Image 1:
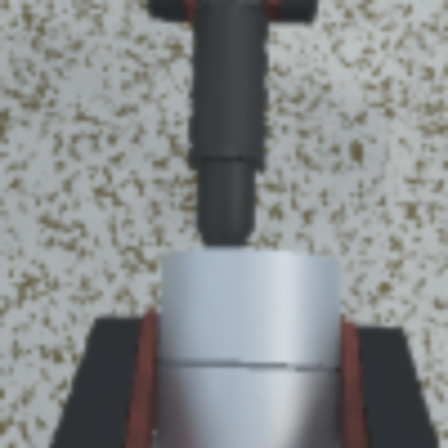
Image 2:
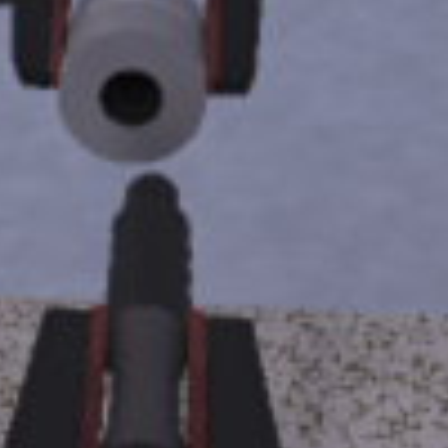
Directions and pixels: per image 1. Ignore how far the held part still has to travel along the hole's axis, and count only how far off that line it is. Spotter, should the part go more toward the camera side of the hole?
Yes

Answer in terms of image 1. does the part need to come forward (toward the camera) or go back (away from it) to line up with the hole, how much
forward, 12.1 mm

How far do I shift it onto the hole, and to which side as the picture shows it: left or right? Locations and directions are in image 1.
3.2 mm to the right

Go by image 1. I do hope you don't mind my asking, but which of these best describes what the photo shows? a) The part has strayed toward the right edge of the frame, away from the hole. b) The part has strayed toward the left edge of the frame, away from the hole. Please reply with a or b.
b

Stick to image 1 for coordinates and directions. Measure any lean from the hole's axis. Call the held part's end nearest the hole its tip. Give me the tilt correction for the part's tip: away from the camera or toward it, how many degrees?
Away from the camera, 3°

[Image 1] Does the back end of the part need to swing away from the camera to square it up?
No

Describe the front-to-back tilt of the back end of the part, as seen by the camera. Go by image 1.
Leaning away from the camera
